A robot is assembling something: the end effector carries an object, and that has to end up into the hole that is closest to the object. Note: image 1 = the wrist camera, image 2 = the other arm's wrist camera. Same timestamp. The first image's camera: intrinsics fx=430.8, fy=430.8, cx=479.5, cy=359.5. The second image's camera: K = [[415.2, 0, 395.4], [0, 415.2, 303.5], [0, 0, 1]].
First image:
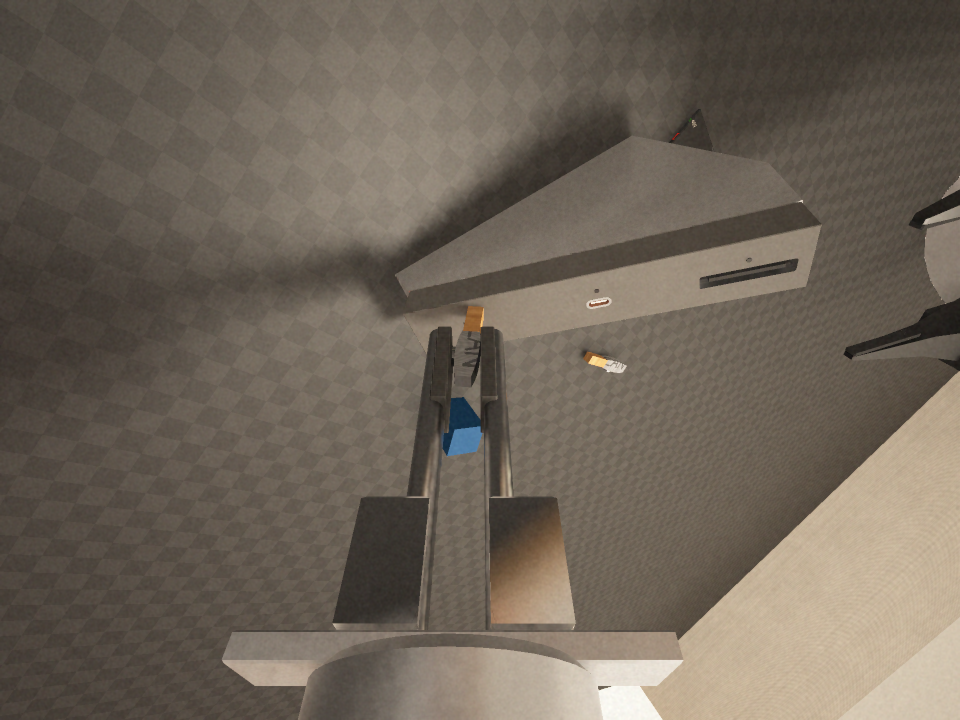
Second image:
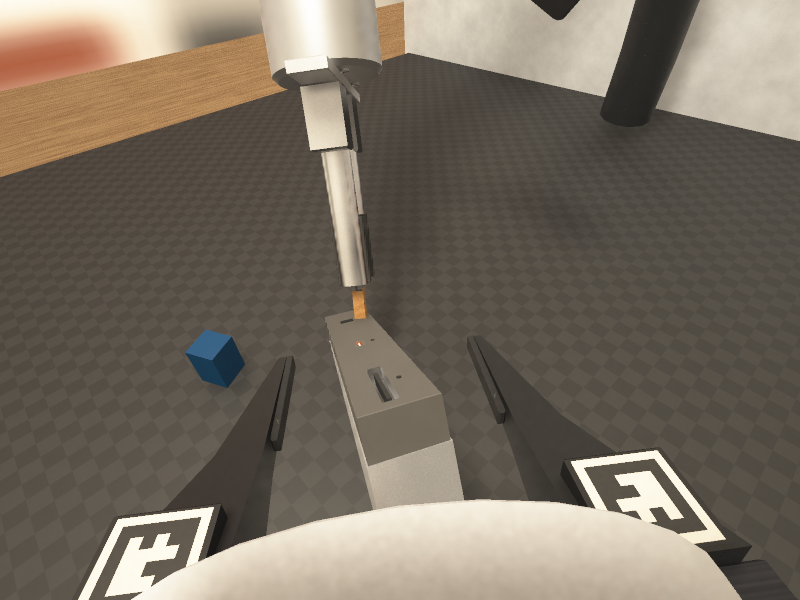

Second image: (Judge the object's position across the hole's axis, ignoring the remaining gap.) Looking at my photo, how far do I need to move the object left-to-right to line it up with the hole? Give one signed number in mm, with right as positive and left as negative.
-9.4 mm
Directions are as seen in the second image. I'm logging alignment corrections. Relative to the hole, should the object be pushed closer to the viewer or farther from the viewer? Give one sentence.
It should be pushed farther from the viewer.
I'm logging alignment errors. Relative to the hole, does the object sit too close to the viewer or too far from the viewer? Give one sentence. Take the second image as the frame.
It sits too close to the viewer.
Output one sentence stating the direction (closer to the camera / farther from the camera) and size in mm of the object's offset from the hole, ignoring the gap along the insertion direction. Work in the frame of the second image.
The object is 3.4 mm closer to the camera.
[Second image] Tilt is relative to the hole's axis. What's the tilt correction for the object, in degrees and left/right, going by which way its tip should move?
6.7° right
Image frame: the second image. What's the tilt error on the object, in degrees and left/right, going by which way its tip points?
6.7° left
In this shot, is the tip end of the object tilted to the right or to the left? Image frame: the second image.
It's tilted to the left.
